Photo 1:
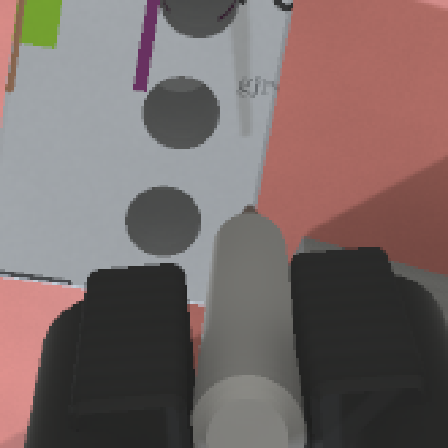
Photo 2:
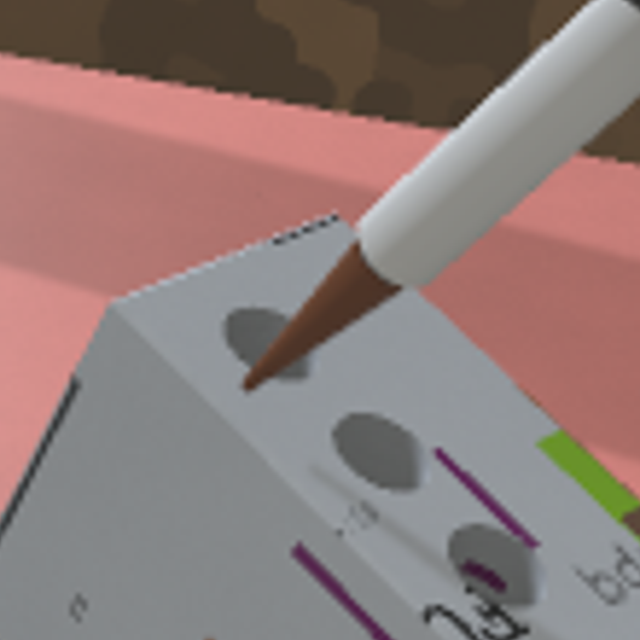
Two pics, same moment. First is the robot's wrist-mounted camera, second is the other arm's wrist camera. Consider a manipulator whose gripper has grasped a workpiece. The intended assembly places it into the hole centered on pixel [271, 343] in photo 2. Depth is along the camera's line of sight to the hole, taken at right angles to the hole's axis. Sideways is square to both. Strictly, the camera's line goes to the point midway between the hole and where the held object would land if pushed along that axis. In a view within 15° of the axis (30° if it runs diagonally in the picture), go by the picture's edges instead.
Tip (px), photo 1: [249, 210]
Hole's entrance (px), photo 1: [163, 221]
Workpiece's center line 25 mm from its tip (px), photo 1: [249, 269]
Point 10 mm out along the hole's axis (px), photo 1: [162, 267]
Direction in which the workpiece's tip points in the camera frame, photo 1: [0.05, 0.00, 1.00]
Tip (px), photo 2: [246, 386]
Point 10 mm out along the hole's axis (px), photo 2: [324, 250]
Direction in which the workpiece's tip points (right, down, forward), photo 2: [-0.49, 0.58, 0.65]
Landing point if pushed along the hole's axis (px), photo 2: [234, 408]
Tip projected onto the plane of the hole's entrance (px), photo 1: [248, 200]
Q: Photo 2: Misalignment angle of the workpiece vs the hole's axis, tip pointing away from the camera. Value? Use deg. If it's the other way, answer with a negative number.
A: 0.8
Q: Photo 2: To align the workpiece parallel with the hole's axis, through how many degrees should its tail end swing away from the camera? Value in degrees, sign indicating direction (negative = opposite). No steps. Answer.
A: 0.8
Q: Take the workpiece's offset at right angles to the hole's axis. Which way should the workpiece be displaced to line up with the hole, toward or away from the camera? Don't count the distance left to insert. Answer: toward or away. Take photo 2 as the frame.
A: away
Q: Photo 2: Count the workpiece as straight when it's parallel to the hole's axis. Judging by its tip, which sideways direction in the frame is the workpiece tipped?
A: Left
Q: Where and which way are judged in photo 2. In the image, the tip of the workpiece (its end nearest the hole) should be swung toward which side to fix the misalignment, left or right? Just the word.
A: right
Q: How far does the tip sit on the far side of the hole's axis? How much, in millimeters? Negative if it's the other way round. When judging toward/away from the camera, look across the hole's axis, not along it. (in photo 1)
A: -2.0
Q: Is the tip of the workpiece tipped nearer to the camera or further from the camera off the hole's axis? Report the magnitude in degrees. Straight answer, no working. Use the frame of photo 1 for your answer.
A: 13.9° further
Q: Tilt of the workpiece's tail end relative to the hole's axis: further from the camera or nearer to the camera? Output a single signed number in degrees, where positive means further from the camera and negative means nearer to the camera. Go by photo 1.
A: -13.9
